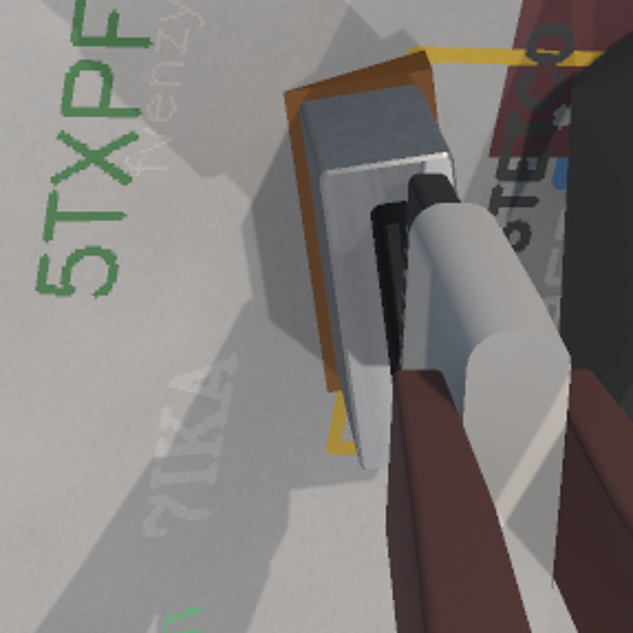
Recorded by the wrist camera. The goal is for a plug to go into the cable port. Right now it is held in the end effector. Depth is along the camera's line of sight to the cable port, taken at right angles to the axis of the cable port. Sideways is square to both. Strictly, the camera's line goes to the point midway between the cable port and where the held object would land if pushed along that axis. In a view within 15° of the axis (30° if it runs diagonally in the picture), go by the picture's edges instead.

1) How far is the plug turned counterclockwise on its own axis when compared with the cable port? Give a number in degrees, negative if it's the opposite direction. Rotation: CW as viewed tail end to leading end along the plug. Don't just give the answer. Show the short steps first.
Across its leading end, its midline runs from [401, 301] to [441, 301]
Matched to the cable port, that would run from [401, 304] to [441, 298]
So it's rolled about 10° clockwise
Answer: -10
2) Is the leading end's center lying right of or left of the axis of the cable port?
right
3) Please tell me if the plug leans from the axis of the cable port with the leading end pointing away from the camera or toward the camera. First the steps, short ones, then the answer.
If it were straight, the plug would be seen about 38° from end-on
It's seen about 33° from end-on
Its tail end leans 38 - 33 = 5° toward the camera, so its leading end points away from the camera
Answer: away
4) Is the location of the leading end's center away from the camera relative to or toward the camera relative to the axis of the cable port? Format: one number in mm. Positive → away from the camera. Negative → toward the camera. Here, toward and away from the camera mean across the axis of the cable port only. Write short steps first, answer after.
Leading end at [421, 301], cable port at [405, 320]
Gap along the axis ≈ 3.6 mm
Pushed straight in, it lands at [413, 280]
Its miss has a component of 35.9 px toward the camera
Scale that way ≈ 7.9 px/mm
Offset = 35.9 / 7.9 = 4.5 mm
Answer: -4.5
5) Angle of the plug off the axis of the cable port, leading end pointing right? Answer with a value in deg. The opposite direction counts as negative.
-1
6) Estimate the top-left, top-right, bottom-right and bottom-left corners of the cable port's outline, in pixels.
[369, 205], [413, 199], [439, 428], [398, 434]
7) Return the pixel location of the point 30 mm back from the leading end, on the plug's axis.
[502, 497]
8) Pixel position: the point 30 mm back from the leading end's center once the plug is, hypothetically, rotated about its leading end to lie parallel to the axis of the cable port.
[501, 524]
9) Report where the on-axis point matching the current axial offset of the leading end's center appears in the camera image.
[412, 342]
